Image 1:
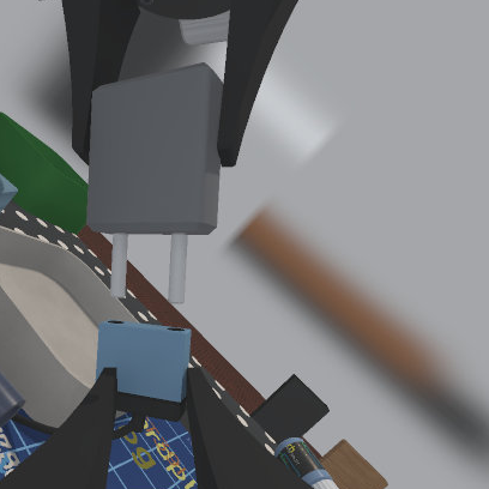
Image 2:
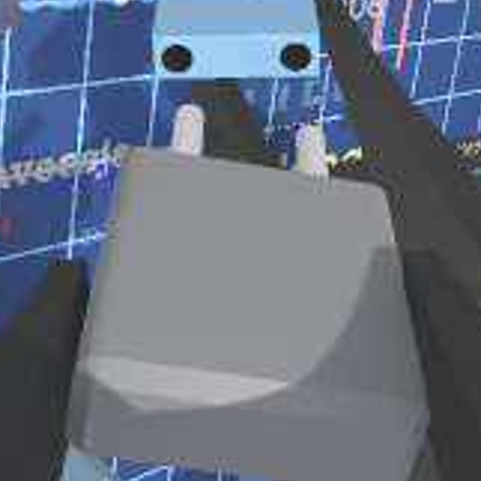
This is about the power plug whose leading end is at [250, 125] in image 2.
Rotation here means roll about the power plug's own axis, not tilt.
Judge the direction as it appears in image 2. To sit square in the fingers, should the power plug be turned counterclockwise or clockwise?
counterclockwise
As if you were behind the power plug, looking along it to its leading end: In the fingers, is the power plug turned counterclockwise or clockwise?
clockwise
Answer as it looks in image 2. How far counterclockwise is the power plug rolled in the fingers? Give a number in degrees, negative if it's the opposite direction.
-11.8
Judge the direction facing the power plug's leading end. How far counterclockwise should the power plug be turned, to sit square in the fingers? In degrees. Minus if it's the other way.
-11.8
